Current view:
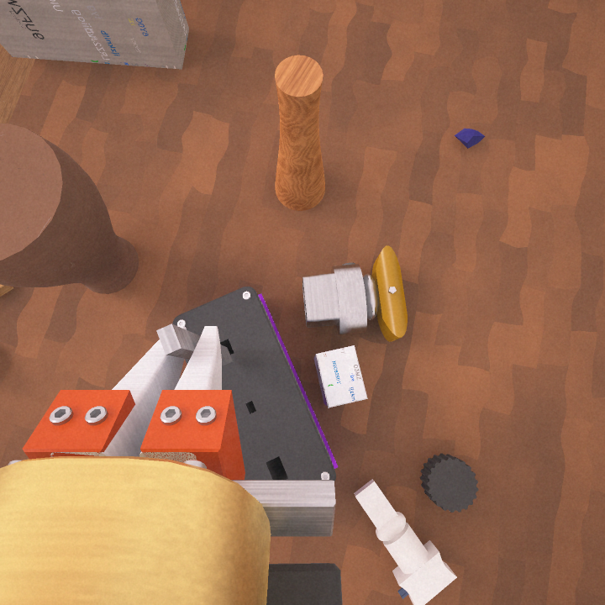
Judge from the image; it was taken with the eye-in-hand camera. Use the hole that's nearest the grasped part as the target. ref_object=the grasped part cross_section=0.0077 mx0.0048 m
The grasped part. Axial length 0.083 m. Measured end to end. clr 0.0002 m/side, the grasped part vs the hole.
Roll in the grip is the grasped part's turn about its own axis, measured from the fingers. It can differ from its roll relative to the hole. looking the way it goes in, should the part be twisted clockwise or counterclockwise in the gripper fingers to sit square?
clockwise
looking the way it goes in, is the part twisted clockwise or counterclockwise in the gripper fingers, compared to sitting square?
counterclockwise
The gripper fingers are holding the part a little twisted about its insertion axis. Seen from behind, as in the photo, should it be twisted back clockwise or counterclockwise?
Clockwise
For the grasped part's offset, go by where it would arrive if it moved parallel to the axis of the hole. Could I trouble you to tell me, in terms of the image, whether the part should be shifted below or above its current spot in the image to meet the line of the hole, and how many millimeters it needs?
Above, 5 mm
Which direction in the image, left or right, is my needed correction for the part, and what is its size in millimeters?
Left, 1 mm
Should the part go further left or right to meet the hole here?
left
